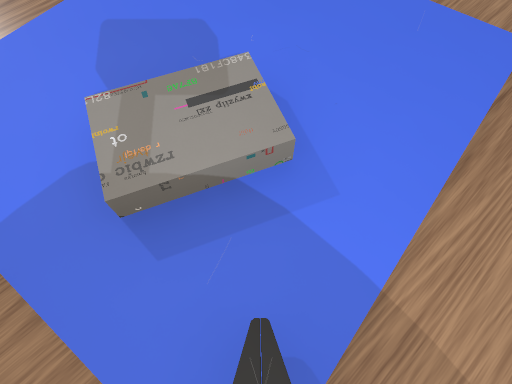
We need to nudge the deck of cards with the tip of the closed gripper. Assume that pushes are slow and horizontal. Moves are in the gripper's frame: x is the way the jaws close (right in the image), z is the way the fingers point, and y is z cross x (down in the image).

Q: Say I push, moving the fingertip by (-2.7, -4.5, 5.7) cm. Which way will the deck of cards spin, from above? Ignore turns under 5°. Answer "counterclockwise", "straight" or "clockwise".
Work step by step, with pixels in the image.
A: The push goes from (260, 321) to (198, 156).
In the image, it goes mostly up.
The center of mass is at (189, 128).
The push's line passes through the center of mass.
Pushing up, through the center of mass, slides it with almost no turn.
Answer: straight
